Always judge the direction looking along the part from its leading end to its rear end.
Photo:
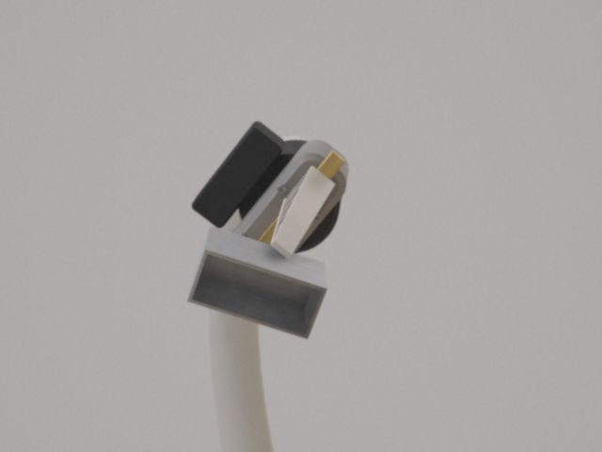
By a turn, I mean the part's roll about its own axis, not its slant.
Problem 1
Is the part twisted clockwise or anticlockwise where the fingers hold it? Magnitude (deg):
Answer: anticlockwise, 19 degrees
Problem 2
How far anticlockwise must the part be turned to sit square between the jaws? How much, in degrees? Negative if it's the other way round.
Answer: -19
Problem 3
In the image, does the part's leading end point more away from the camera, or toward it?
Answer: toward
